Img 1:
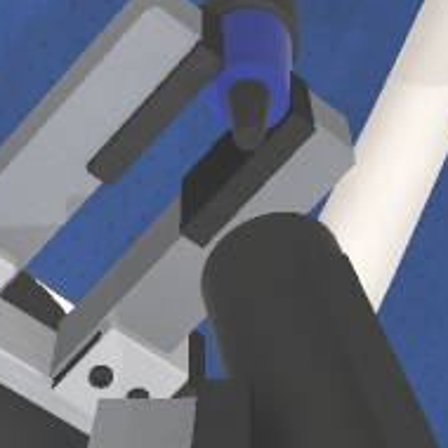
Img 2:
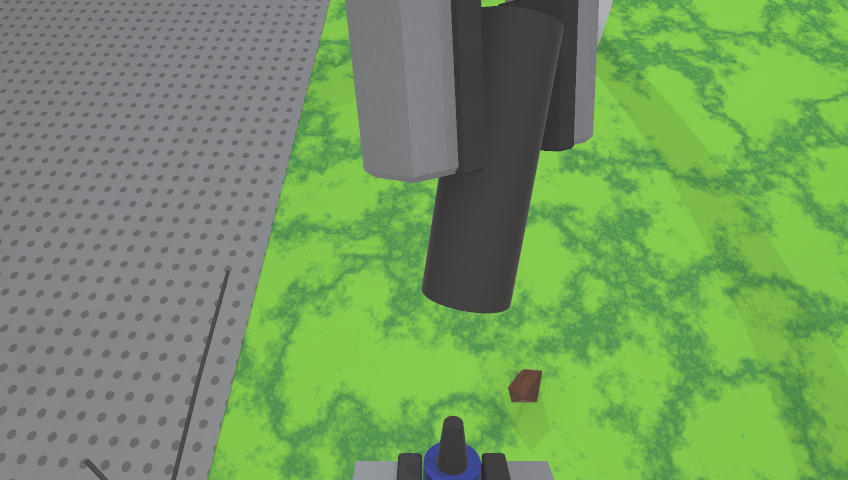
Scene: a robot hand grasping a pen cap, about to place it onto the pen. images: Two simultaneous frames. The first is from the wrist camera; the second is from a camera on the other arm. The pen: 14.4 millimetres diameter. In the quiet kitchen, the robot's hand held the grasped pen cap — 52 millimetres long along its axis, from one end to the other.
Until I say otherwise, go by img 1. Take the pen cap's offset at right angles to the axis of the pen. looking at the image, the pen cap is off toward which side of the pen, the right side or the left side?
the right side

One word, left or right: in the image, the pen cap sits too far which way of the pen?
right

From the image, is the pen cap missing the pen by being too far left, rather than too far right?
No

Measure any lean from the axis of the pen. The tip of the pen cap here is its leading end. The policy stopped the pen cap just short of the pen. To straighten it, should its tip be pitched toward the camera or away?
Its tip should be pitched toward the camera.

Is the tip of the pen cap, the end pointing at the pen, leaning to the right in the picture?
No

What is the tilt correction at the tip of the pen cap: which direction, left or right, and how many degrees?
Right, 13°
